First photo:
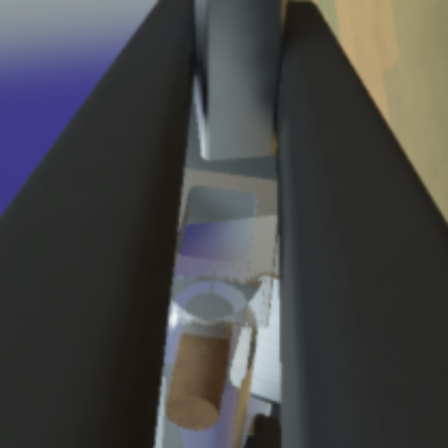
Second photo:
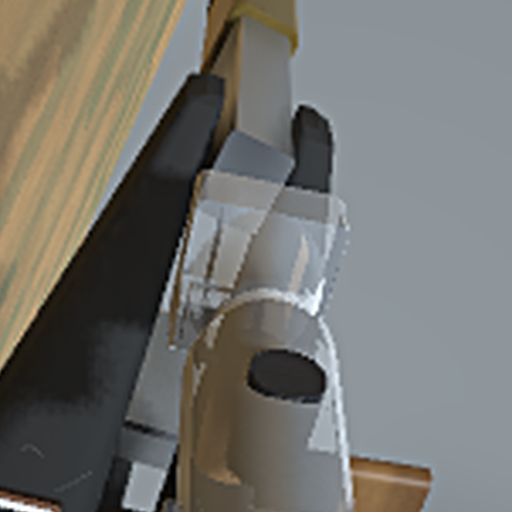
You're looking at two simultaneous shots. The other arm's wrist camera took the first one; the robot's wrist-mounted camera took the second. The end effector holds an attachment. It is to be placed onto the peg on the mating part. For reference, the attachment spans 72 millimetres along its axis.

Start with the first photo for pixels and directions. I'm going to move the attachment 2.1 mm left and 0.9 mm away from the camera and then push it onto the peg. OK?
Not yet. That move goes the wrong way. Swing the attachment's tail end 3° right and 3° away from the camera, pivoting on its leading end. Twist it 14° clockwise, as seen from its tail end. Move the attachment 2.1 mm right and 0.9 mm away from the camera. Then push it straight on.

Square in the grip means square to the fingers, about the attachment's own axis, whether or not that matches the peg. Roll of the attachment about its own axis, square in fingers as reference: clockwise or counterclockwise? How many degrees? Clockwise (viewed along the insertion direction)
clockwise, 12°

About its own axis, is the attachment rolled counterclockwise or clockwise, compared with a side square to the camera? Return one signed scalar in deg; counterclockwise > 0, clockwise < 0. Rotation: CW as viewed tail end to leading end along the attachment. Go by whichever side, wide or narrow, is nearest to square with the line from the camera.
4

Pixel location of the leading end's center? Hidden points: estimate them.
[218, 222]

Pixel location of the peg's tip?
[233, 124]

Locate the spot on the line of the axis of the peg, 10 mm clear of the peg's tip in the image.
[232, 171]

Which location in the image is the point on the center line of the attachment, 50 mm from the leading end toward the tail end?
[201, 404]

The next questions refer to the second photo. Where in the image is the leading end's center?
[253, 257]

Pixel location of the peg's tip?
[244, 184]

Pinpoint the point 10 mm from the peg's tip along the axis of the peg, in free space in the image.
[242, 212]

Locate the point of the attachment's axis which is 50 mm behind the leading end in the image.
[262, 502]

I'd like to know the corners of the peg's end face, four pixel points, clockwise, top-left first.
[233, 127], [297, 160], [253, 237], [191, 207]

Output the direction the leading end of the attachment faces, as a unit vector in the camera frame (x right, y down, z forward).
[-0.05, -0.66, 0.75]

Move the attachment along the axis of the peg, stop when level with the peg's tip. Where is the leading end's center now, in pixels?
[254, 193]

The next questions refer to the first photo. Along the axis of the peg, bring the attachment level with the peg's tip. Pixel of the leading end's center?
[220, 127]

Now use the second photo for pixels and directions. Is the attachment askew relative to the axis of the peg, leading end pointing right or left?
left
